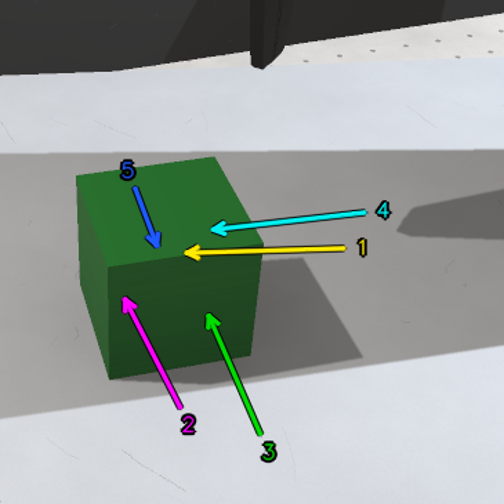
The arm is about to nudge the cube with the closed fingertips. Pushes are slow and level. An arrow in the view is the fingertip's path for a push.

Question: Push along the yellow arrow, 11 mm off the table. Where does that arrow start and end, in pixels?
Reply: From (343, 248) to (187, 252)

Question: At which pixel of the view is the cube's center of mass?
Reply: (163, 265)

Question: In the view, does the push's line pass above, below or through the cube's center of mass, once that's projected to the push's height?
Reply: Above it

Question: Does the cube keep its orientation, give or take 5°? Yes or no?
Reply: No
